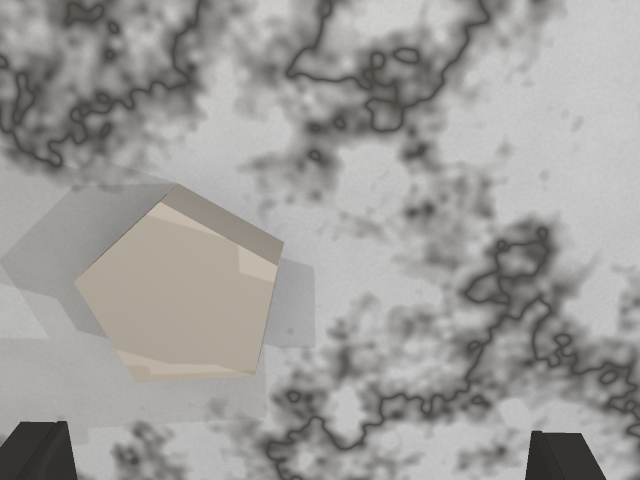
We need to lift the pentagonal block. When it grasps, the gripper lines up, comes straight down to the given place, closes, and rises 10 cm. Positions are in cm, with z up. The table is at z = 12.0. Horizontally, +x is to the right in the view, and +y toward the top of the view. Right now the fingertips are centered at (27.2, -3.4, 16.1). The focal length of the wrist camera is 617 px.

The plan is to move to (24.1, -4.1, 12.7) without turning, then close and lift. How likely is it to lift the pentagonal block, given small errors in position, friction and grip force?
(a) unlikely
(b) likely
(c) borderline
a
